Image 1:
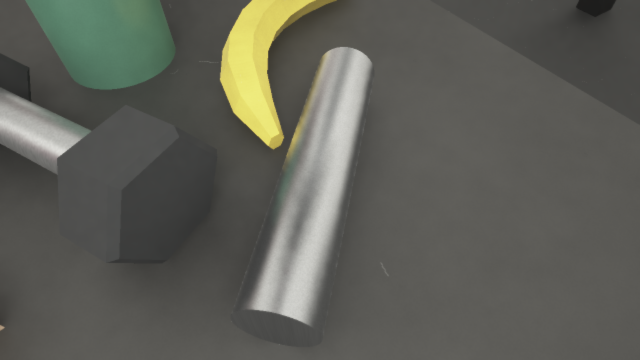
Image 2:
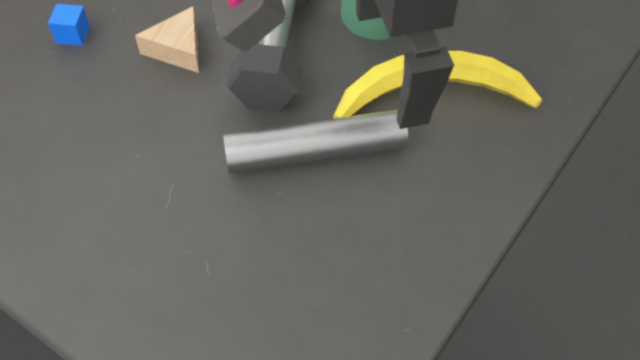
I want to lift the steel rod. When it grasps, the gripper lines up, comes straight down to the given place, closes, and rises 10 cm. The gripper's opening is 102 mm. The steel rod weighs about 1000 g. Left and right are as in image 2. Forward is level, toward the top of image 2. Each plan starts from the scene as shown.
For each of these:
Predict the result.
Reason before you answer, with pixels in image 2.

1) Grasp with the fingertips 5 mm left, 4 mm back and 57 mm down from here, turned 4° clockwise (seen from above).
Open fingertips: (367, 71) and (392, 167)
Their height above the table: 40 mm
Way in: clear.
Between the pads: nothing. They close 7 mm short of it.
Answer: The fingers miss it, and close on air.

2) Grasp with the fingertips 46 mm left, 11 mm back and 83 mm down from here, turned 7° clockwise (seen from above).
Open fingertips: (322, 97) and (337, 193)
Their height above the table: 14 mm
Way in: clear.
The fingers overlap it by 19 mm from their tips.
Width at the pads: 33 mm
Once gripped, the pads press on it head-on.
Weight: about 1000 g
Center of mass: (315, 141), 12 mm horizontally from the middle of where it's gripped
The pads can hold that.
Answer: It's held firmly, and lifts cleanly.
